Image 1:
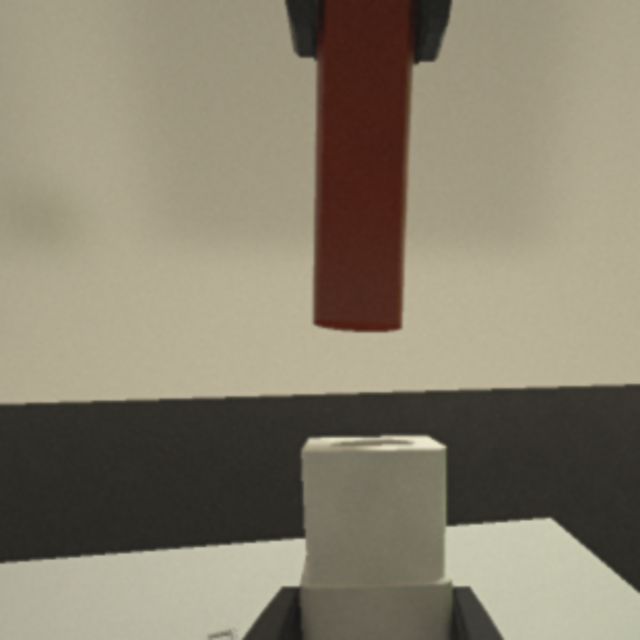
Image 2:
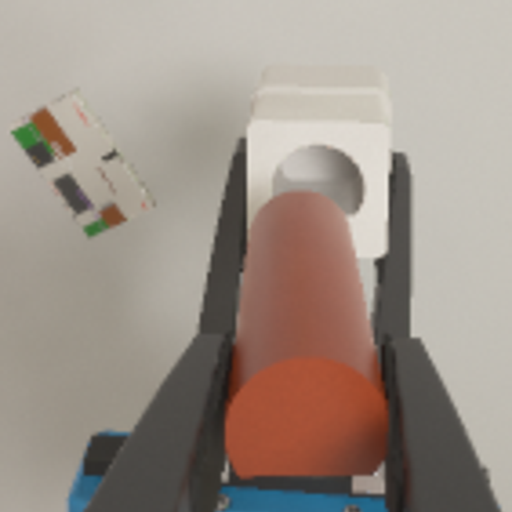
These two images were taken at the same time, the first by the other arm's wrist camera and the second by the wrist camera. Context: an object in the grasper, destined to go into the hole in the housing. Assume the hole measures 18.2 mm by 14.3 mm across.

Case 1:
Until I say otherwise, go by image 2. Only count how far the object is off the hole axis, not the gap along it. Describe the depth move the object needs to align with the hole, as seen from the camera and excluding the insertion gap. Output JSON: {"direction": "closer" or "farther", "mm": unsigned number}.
{"direction": "closer", "mm": 1.8}

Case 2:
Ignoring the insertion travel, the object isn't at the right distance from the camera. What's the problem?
It's too far from the camera.
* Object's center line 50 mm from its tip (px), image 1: (365, 41)

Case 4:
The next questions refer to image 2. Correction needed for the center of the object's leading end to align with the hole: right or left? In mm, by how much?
Right, 2.3 mm

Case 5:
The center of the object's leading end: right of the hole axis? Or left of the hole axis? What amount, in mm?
Left, 2.3 mm
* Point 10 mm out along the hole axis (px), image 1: (370, 394)
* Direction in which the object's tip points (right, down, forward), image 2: [-0.06, -0.25, 0.97]

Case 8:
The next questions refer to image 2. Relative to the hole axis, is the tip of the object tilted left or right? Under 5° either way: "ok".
ok

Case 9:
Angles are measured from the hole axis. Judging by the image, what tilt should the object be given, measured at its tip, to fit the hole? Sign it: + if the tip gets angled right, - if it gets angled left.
3°
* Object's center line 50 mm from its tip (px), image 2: (305, 366)
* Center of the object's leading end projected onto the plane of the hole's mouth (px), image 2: (305, 198)
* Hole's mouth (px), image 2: (317, 190)
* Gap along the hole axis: 23.4 mm
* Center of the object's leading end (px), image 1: (357, 325)

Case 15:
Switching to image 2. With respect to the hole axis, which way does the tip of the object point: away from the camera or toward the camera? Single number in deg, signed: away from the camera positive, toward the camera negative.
+2

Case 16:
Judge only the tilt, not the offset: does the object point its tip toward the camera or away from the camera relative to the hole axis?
Away
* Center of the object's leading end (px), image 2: (300, 239)
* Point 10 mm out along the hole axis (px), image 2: (316, 206)
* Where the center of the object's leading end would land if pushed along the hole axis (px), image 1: (360, 443)
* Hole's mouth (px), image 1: (371, 442)
